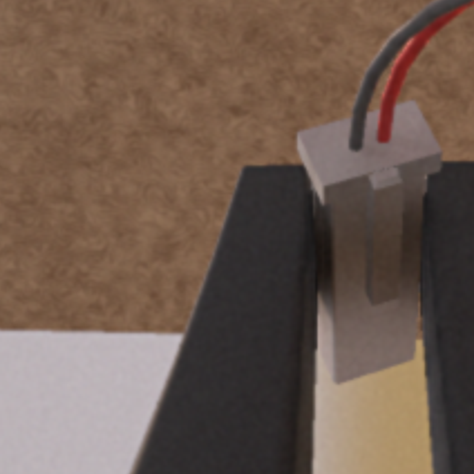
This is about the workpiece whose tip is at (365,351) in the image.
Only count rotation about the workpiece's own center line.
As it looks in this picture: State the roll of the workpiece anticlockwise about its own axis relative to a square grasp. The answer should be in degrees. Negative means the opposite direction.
+20

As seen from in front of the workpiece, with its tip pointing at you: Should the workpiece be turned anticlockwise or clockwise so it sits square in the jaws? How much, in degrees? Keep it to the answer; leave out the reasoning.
20° anticlockwise

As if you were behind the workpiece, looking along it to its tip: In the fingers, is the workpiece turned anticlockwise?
Yes

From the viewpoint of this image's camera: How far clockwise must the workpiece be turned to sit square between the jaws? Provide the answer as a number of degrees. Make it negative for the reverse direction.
+20
